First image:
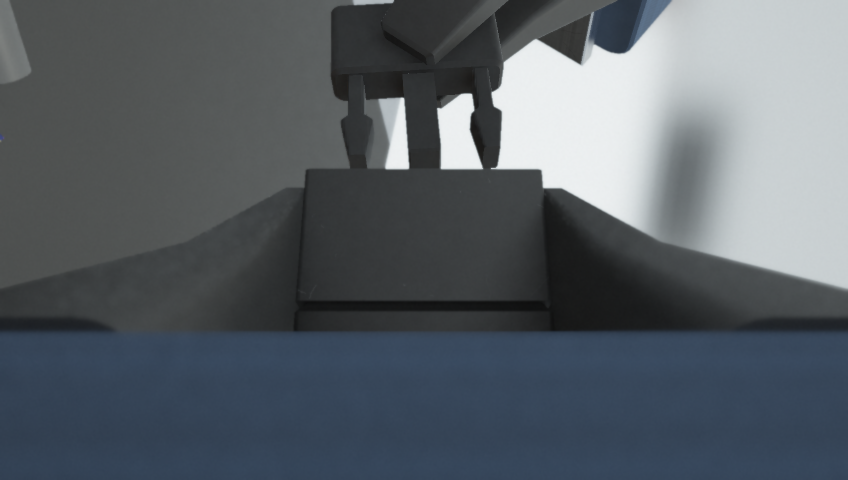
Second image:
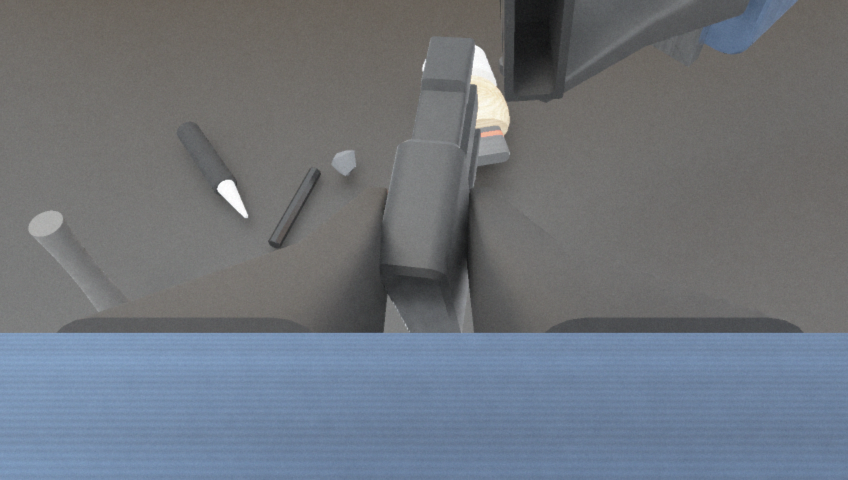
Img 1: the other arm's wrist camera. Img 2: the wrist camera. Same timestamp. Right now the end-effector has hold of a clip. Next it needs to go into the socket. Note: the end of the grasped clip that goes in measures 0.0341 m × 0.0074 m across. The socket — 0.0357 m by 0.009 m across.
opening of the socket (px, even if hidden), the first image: (424, 185)
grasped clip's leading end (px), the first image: (425, 161)
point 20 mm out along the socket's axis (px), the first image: (424, 89)
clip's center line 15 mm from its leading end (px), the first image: (420, 105)
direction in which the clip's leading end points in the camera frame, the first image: [0.07, 0.87, -0.50]
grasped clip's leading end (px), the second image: (458, 92)
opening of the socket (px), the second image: (537, 35)
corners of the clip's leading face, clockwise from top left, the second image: (430, 36), (474, 38), (481, 137), (445, 134)
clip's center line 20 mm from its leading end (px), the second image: (443, 187)
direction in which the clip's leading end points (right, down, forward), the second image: [0.16, -0.92, 0.36]
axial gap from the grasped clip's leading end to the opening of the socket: 13.1 mm
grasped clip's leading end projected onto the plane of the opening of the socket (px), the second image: (458, 39)
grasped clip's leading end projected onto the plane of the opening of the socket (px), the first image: (425, 220)

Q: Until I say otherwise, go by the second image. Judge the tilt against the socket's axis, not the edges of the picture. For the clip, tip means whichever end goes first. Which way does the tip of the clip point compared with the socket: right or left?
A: Right

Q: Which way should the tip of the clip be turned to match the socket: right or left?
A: Left

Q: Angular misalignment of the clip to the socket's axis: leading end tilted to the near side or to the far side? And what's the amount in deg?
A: near side, 3.9°

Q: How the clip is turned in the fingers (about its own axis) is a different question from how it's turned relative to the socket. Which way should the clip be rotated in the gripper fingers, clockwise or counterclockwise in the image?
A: Clockwise

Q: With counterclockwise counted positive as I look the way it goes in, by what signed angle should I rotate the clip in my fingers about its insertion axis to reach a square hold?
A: -6.4°

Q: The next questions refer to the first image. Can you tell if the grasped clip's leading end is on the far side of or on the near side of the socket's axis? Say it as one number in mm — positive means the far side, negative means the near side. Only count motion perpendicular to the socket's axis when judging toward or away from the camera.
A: 15.5

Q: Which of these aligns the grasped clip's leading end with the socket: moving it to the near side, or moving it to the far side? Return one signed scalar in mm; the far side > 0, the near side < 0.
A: -15.5
